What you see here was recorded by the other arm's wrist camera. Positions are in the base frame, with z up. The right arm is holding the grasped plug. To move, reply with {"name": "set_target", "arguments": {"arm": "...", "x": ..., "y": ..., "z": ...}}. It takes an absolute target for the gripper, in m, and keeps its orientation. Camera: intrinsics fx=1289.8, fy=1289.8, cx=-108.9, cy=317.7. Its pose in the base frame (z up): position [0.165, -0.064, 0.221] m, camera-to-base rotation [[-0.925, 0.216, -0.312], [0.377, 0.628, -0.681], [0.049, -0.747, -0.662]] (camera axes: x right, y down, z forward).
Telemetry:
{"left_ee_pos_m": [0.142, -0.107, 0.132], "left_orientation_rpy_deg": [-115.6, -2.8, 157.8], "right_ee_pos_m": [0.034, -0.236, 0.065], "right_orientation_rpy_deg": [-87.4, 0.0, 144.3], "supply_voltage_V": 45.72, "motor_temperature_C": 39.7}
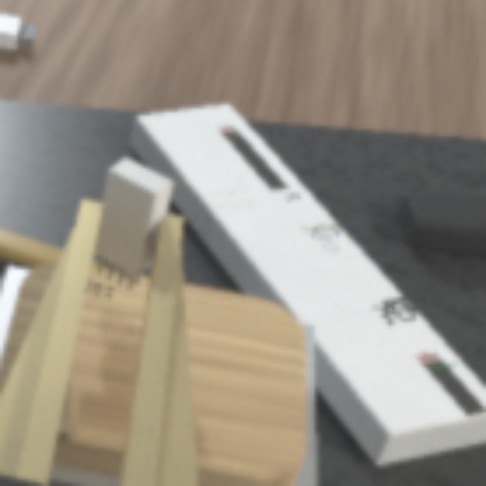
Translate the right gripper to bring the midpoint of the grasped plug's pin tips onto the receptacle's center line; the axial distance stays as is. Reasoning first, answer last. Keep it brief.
Now at [0.034, -0.236, 0.065]
Move by [0.004, -0.003, 0.000]
x: 0.034 + 0.004 = 0.038
y: -0.236 - 0.003 = -0.239
z: 0.065 + 0.000 = 0.065
Answer: {"name": "set_target", "arguments": {"arm": "right", "x": 0.038, "y": -0.239, "z": 0.065}}
